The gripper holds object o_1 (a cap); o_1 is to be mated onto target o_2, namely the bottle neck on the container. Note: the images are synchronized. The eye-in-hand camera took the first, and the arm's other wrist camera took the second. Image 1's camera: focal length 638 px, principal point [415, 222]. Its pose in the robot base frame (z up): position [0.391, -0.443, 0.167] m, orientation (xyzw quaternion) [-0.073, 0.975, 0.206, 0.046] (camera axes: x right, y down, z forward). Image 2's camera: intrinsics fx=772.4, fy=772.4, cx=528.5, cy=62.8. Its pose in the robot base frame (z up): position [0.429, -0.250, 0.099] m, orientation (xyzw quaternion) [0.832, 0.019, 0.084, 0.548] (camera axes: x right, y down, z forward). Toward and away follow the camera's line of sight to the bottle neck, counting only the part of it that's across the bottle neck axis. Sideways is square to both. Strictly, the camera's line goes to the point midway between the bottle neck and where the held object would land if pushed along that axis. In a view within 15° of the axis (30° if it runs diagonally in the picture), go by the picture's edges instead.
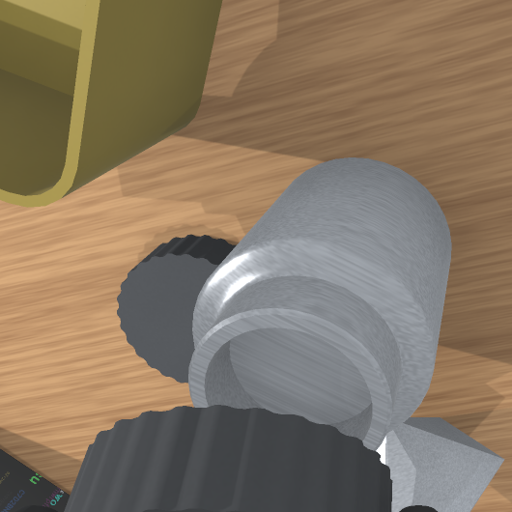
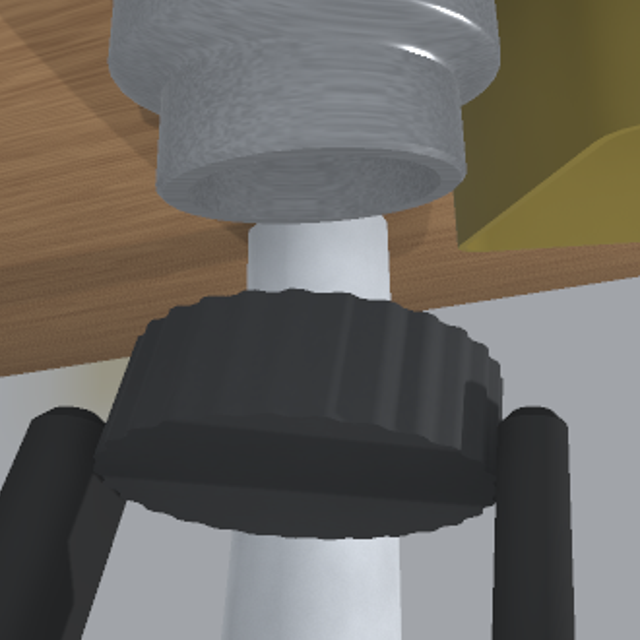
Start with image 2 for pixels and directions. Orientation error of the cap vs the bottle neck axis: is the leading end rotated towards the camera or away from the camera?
Away
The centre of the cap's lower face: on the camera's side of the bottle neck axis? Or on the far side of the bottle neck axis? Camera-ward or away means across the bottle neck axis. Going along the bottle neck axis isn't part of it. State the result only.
Far side
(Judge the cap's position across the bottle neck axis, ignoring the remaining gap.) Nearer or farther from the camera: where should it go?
nearer
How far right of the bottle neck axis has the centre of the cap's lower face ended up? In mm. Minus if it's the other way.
+0.3
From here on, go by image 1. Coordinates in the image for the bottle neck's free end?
[287, 401]
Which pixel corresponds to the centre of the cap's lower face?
[244, 478]
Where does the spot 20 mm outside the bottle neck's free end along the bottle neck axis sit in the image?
[251, 479]
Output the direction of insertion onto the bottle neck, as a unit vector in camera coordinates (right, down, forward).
[0.12, -0.39, 0.91]
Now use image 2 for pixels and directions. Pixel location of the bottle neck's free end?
[319, 191]
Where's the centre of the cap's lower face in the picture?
[324, 376]
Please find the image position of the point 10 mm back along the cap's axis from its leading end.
[309, 458]
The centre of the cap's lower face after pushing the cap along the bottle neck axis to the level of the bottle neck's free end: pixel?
[321, 198]
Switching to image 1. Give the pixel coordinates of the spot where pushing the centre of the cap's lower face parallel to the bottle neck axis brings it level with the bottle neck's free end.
[289, 384]
